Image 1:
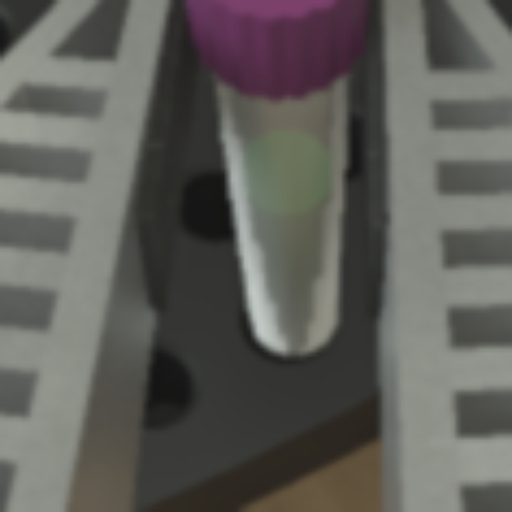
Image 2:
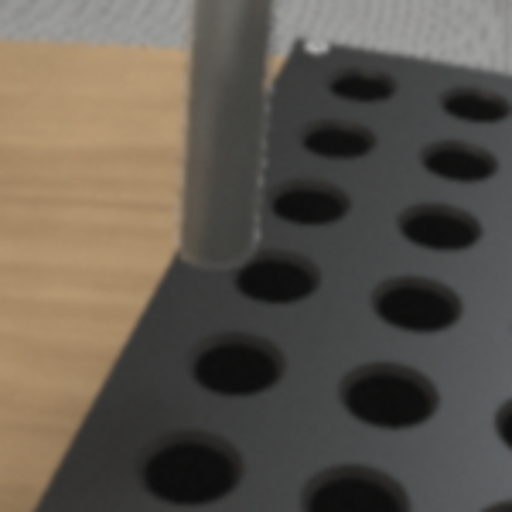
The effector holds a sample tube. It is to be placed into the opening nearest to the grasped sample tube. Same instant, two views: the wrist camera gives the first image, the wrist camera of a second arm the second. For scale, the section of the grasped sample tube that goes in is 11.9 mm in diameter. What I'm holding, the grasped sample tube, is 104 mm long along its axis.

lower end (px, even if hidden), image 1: [294, 317]
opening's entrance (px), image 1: [288, 319]
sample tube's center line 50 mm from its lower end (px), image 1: [287, 196]
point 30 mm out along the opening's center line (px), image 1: [296, 264]
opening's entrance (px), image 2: [235, 363]
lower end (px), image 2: [214, 249]
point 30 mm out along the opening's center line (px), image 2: [241, 197]
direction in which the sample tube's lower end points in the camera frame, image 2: [-0.06, 0.73, 0.68]
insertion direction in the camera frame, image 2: [-0.02, 0.71, 0.70]
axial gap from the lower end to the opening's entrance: 18.6 mm
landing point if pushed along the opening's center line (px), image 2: [212, 348]
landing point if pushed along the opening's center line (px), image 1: [289, 348]

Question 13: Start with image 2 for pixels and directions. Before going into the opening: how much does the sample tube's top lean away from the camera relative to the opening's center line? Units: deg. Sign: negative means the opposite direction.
2

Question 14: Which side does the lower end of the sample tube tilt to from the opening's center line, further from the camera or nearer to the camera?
nearer

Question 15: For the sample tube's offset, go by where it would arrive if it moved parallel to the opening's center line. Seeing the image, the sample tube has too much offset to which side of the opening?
The left

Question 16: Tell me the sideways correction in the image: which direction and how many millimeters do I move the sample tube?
Right, 3.6 mm

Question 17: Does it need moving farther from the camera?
No.

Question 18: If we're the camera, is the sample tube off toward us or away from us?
away from us

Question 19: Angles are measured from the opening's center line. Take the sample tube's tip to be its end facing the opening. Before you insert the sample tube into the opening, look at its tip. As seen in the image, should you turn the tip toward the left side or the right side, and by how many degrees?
The right side, 2 degrees
